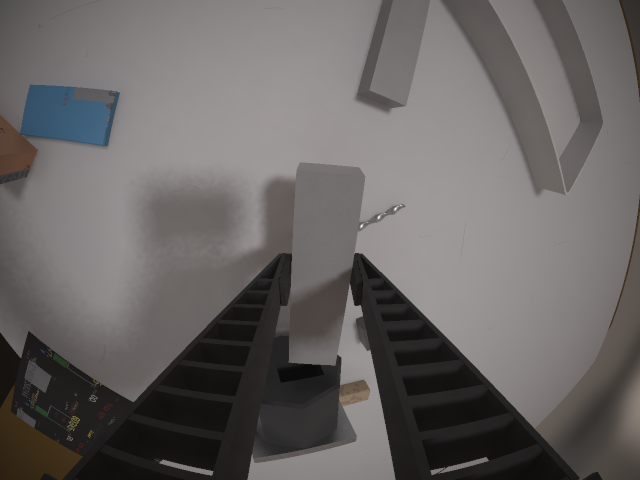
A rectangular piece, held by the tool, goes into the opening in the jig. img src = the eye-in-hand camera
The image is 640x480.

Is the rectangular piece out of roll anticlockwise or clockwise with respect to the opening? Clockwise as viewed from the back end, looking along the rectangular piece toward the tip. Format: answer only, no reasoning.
Clockwise

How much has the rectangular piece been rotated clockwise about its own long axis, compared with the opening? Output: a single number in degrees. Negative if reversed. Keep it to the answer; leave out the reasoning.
16.6

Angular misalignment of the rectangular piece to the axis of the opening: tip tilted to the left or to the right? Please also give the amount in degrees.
Left, 4.3 degrees

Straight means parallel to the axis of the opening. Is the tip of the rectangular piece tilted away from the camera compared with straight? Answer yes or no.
yes

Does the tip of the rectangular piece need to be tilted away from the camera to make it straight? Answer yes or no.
no

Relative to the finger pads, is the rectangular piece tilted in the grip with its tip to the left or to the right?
Left

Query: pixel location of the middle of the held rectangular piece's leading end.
(312, 352)

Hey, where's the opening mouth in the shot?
(299, 368)

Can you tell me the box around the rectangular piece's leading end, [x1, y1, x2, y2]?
[288, 340, 335, 365]

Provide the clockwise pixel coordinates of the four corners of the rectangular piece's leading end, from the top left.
(291, 340), (334, 343), (335, 365), (288, 362)

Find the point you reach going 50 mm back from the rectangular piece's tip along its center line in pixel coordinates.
(321, 265)

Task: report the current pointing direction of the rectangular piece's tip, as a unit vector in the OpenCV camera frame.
[-0.08, 0.90, 0.43]

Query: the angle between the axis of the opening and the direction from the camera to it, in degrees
45.3 degrees

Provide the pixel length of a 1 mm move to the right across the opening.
2.0

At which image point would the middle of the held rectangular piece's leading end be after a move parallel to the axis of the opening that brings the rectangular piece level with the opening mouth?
(312, 368)

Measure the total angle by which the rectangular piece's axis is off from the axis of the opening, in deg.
7.7 degrees
